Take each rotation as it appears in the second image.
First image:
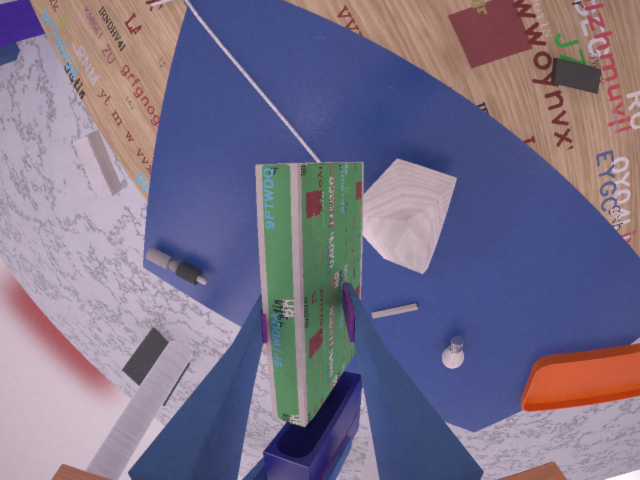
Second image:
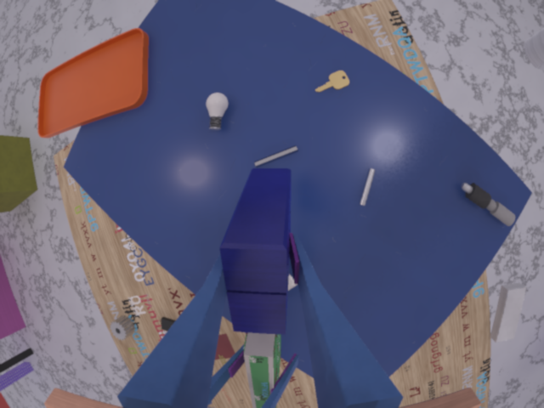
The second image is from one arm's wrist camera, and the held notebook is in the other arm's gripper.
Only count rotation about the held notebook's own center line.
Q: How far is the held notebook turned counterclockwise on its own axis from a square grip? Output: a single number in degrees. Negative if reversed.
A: 25

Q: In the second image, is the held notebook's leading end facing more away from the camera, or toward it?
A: toward
